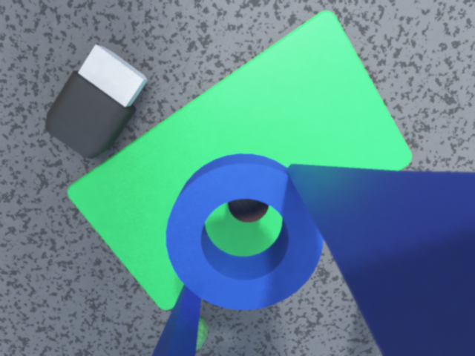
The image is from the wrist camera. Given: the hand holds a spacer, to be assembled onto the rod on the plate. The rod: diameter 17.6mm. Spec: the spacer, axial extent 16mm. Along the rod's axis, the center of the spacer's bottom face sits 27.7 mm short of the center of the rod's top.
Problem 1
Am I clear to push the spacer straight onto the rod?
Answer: Yes. It's lined up and straight, so slide it straight on.
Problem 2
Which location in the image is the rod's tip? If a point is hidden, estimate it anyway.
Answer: x=248, y=203
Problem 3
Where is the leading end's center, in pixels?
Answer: x=243, y=221
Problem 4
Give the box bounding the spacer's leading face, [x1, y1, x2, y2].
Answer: [174, 153, 312, 282]
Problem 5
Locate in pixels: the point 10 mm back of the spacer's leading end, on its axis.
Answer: x=244, y=232
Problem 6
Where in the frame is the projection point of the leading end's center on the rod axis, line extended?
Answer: x=251, y=228
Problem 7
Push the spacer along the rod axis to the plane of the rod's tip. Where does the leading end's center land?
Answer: x=241, y=197
